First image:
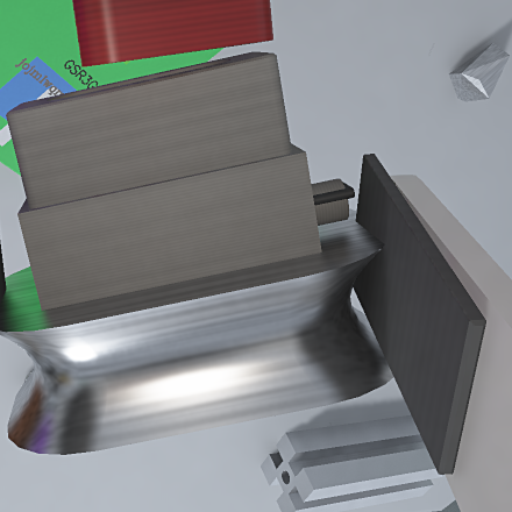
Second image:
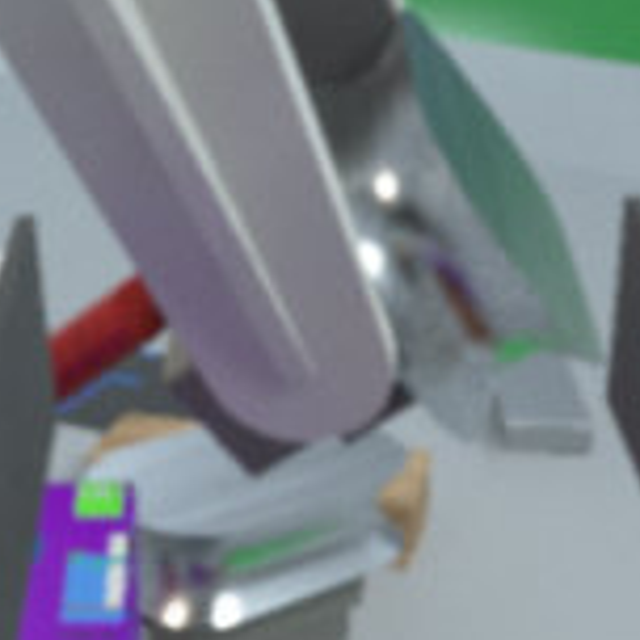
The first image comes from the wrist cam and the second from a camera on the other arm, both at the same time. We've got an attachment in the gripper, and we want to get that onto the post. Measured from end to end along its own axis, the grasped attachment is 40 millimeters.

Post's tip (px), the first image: (179, 53)
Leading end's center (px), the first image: (138, 80)
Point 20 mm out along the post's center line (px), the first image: (199, 224)
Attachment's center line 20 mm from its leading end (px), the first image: (169, 232)
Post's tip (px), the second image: (158, 295)
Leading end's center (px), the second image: (216, 357)
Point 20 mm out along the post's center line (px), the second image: (286, 205)
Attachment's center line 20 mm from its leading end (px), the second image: (353, 268)
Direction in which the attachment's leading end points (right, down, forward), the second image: [-0.78, 0.50, 0.37]
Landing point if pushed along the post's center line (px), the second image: (201, 367)
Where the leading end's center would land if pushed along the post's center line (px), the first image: (135, 60)
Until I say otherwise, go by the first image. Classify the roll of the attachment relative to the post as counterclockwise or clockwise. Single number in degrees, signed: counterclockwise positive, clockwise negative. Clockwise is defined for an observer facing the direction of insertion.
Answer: 17
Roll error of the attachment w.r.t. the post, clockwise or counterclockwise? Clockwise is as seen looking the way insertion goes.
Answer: Counterclockwise
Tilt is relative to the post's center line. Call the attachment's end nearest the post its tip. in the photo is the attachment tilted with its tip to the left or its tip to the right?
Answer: left
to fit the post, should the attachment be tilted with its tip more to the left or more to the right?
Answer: right
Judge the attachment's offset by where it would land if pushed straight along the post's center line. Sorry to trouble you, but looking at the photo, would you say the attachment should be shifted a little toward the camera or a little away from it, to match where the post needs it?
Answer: toward
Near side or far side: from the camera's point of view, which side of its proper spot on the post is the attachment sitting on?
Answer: Far side
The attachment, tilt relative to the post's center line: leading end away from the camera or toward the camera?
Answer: Toward
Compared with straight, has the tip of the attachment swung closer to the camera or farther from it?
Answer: closer
